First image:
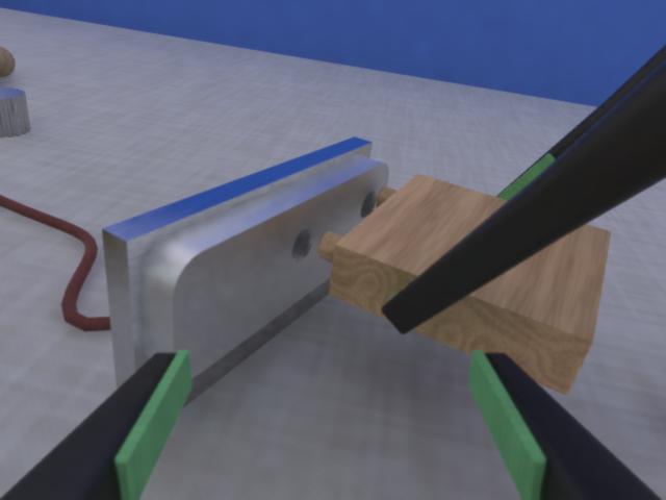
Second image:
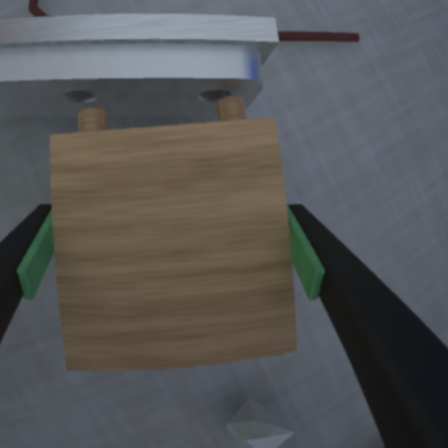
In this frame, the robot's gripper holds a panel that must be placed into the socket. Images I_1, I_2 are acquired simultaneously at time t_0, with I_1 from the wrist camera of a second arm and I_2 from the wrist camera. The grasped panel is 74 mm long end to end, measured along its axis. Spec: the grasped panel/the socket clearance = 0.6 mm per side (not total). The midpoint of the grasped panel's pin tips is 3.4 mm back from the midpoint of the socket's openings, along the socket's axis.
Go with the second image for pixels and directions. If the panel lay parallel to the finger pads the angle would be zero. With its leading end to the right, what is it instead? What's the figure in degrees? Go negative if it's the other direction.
-5
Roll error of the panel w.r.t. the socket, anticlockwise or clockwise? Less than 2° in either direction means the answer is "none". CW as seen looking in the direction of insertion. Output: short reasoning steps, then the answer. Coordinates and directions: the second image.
Across its leading end, its midline runs from [79, 112] to [242, 99]
Matched to the socket, that would run from [78, 110] to [241, 100]
So it's rolled about 3° anticlockwise
Answer: anticlockwise
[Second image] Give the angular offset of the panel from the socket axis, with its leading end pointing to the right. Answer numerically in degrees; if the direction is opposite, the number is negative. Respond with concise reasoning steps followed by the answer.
Leading end at [160, 105]
50 mm back along its center line: [174, 278]
If it were straight, that would be at [164, 279]
The difference has a component of 10.6 px to the right
At about 3.62 px/mm, that's 10.6 / 3.62 = 2.9 mm
Its back end leans asin(2.9 / 50) = 3° that way, so its leading end points to the left
Answer: -3
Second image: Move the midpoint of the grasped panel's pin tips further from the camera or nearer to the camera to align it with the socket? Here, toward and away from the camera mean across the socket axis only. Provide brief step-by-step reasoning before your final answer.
The second image: leading end at [160, 105], socket at [147, 96]
The first image: leading end at [354, 218], socket at [338, 223]
Let g be the gap along the axis, d the offset away from the second image's camera, and s the offset to the right in the second image
s ≈ 3.9 mm
In the second image it looks 2.7 mm out along the axis: 0.94 g + 0.33 d - 0.01 s = 2.7
In the first image it looks -3.4 mm across the axis (down is positive): 0.87 d - 0.49 s = -3.4
Solving: g = 3.5 mm, d = -1.7 mm
Answer: further
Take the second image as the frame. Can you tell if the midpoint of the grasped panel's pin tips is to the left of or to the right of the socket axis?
right
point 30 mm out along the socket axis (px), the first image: [422, 256]
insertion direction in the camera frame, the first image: [-0.84, -0.35, 0.41]
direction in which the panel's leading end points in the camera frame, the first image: [-0.87, -0.33, 0.37]
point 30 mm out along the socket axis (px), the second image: [148, 196]
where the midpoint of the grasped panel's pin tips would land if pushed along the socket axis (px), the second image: [160, 94]
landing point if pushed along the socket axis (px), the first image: [345, 215]
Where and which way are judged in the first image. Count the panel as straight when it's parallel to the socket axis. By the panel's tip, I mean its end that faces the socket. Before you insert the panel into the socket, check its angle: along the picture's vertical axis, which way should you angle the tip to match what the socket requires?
Up
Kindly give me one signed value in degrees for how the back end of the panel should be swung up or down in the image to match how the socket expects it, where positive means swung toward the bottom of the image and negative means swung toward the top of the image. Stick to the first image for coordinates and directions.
+2°
